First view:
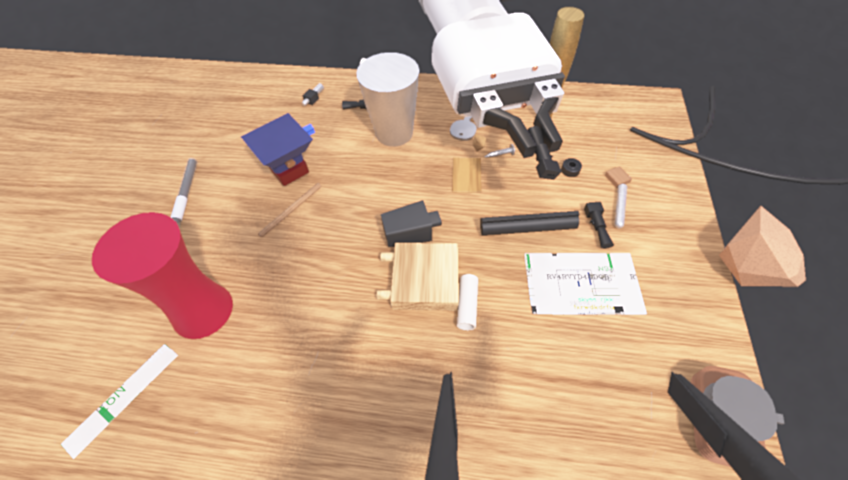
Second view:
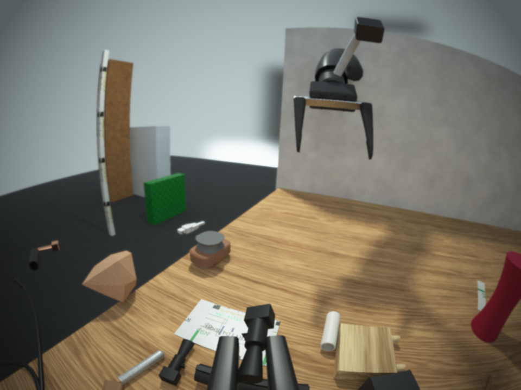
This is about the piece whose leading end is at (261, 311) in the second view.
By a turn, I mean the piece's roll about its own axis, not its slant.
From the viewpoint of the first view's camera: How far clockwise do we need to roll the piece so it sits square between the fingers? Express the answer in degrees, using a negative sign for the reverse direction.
-19.0

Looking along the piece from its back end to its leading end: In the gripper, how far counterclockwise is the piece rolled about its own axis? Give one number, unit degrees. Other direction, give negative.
19.0

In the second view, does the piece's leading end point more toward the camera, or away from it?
Away
